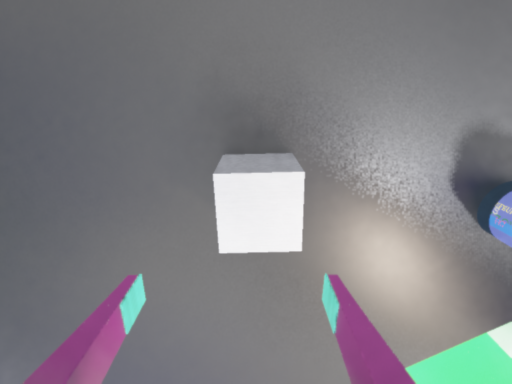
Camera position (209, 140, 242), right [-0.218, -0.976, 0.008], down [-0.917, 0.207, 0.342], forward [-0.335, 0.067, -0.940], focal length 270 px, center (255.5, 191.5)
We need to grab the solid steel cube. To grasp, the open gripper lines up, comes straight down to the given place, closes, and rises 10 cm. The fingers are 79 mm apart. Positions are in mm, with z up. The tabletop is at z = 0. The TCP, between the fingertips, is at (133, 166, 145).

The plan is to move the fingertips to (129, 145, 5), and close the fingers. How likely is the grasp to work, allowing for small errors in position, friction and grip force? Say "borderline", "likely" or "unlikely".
borderline
